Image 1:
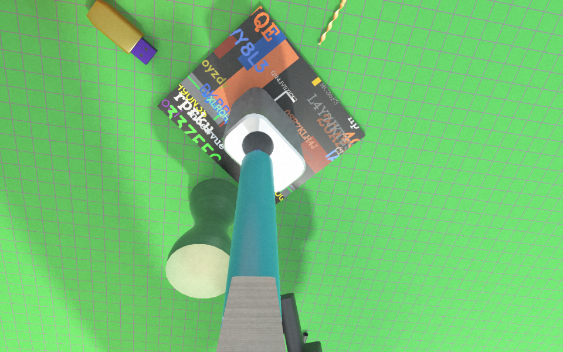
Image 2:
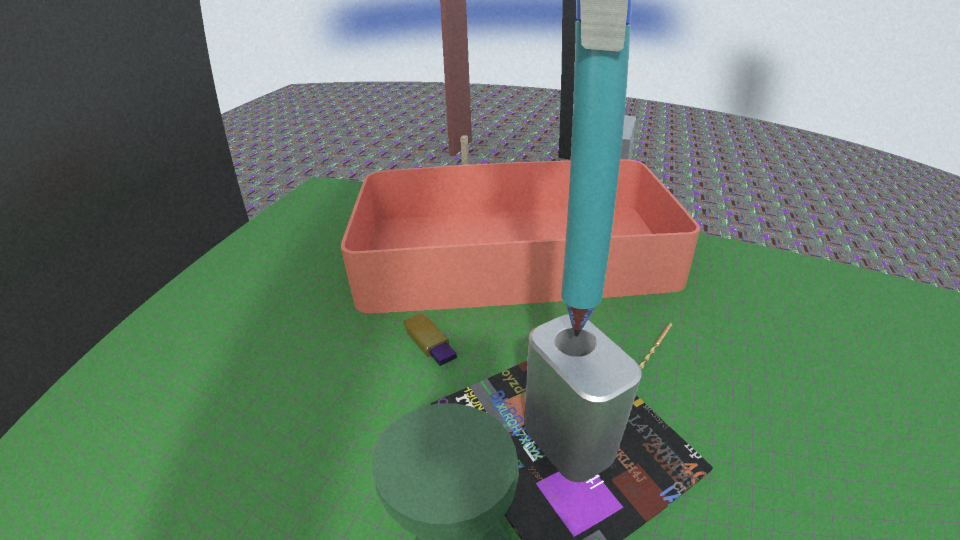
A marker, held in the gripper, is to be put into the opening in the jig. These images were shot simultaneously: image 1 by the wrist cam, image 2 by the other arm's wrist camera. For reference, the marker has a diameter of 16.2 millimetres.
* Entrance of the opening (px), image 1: x=257, y=146
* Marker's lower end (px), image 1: x=257, y=149
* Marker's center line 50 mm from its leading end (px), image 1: x=256, y=193
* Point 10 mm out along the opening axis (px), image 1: x=257, y=153
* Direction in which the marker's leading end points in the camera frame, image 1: [-0.04, -0.45, 0.89]
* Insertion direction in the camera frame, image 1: [-0.04, -0.45, 0.89]
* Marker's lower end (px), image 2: x=576, y=335
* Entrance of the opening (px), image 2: x=575, y=341
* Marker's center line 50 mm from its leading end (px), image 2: x=588, y=231
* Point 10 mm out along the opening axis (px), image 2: x=577, y=323
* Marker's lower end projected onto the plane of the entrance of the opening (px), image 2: x=575, y=341
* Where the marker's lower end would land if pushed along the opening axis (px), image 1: x=257, y=146

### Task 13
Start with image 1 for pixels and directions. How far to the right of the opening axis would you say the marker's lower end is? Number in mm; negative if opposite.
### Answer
0.1

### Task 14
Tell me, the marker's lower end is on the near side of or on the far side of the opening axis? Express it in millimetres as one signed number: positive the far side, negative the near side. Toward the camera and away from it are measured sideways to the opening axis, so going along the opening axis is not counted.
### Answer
0.4
